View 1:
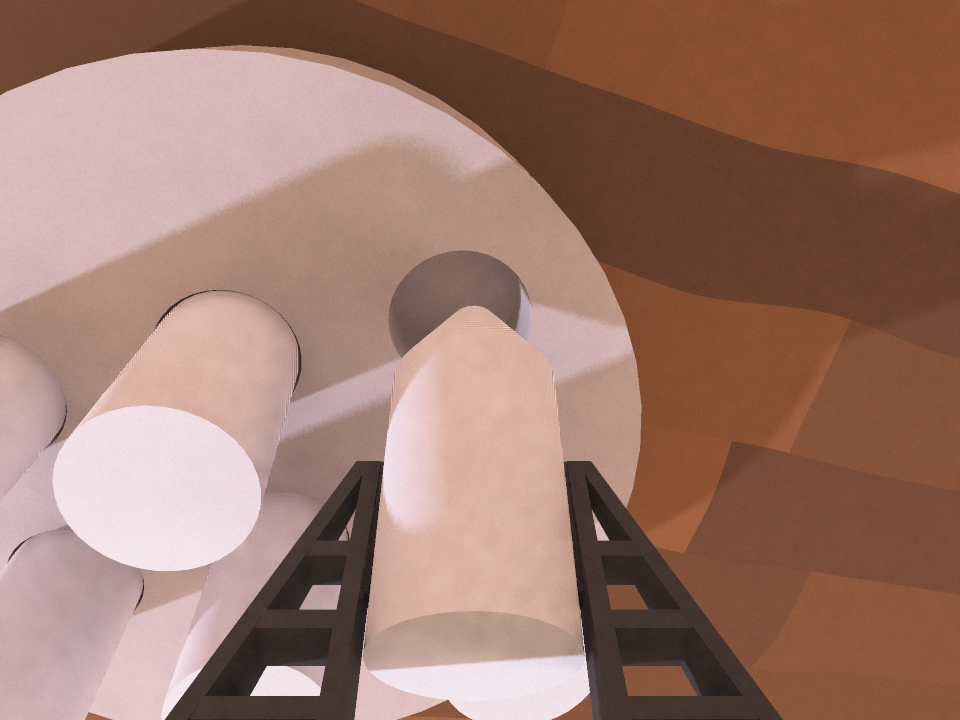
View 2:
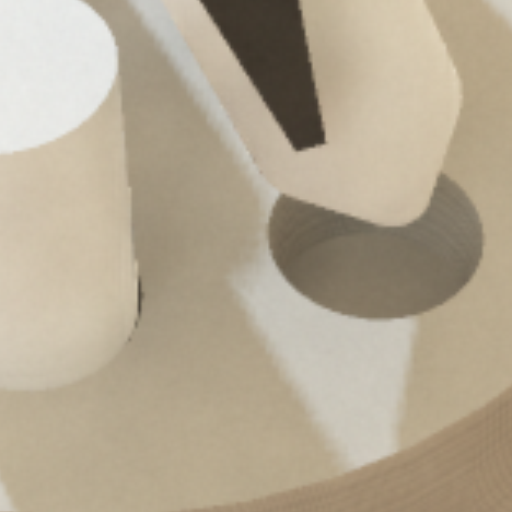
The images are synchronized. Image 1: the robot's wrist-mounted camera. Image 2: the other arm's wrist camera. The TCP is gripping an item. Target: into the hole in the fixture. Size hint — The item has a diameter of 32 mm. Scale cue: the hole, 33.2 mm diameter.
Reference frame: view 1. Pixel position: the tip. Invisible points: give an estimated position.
(473, 322)
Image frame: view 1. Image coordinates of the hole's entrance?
(460, 320)
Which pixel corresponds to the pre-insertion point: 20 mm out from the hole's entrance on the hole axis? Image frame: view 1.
(469, 356)
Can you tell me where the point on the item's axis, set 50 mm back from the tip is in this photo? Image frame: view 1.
(473, 524)
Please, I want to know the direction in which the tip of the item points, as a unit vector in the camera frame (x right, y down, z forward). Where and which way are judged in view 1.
[0.00, -0.71, 0.71]
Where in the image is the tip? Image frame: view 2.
(399, 202)
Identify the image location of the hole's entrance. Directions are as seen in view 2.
(374, 233)
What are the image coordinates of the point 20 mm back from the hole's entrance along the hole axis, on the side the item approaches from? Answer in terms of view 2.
(378, 147)
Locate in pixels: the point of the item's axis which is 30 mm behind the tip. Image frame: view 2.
(329, 66)
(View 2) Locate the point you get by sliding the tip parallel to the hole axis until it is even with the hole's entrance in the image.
(397, 241)
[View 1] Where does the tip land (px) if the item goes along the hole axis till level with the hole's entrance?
(469, 307)
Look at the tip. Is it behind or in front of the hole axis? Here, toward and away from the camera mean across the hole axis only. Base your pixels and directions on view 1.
in front
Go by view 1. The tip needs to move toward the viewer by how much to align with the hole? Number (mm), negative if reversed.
-2.6
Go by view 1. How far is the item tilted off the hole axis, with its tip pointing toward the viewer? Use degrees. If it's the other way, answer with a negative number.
19
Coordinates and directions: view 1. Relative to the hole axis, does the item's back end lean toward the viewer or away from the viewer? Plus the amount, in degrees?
away, 19°
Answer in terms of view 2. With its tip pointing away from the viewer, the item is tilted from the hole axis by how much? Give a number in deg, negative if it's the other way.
-1
